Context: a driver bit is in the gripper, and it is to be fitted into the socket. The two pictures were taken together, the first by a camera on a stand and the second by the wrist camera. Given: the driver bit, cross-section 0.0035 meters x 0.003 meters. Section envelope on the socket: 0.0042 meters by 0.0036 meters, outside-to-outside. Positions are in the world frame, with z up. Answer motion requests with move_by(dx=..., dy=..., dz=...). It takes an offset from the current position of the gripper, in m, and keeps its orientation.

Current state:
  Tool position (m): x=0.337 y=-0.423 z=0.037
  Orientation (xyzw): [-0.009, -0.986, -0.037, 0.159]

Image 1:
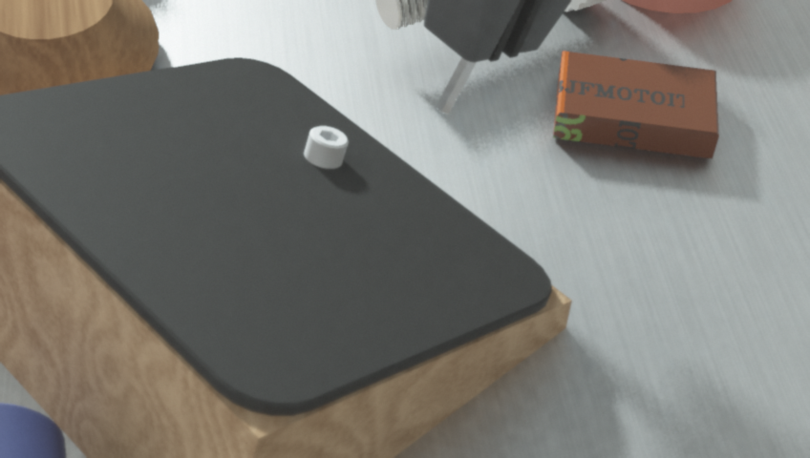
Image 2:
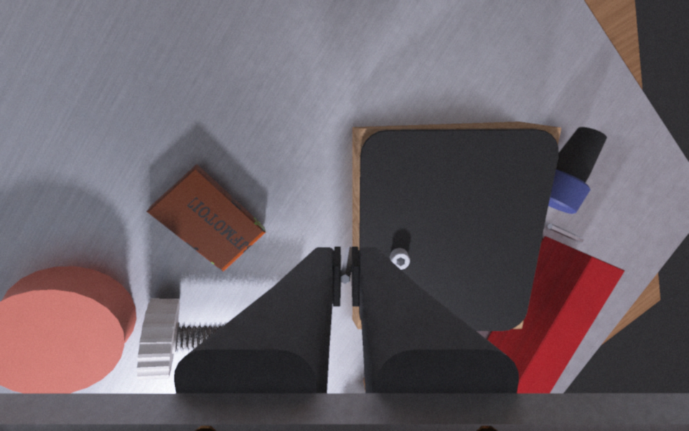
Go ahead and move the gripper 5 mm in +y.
move_by(dx=0.000, dy=0.005, dz=0.000)
